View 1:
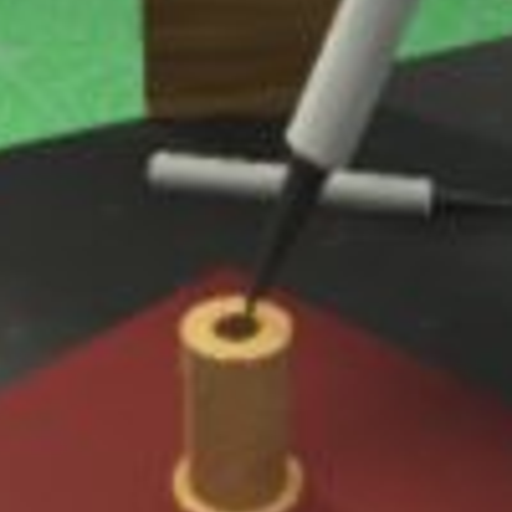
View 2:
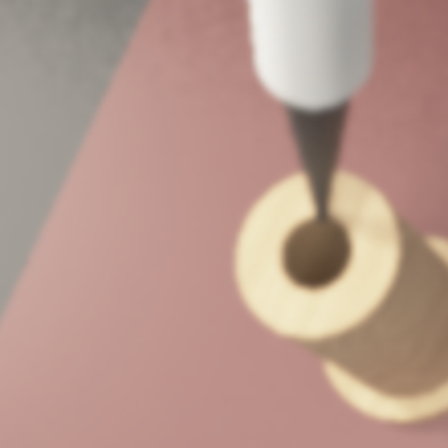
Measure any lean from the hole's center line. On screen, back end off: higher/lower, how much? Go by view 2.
Higher, 8°
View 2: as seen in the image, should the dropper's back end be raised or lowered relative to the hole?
it should be lowered.
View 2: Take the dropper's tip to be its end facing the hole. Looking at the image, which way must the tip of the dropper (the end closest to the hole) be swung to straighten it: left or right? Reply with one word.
right
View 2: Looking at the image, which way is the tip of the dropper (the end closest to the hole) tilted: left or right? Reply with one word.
left
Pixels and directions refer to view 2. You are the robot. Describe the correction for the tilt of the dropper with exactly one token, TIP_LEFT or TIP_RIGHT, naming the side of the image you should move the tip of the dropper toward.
TIP_RIGHT
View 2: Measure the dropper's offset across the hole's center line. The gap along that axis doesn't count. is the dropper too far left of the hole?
no
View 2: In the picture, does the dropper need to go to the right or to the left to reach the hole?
It needs to go to the left.
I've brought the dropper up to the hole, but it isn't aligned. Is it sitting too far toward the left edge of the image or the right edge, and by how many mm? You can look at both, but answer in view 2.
The right edge, 1 mm
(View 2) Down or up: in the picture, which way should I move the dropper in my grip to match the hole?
down
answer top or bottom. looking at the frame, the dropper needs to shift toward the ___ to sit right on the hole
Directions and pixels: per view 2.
bottom
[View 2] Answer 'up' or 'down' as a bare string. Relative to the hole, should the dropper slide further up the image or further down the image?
down
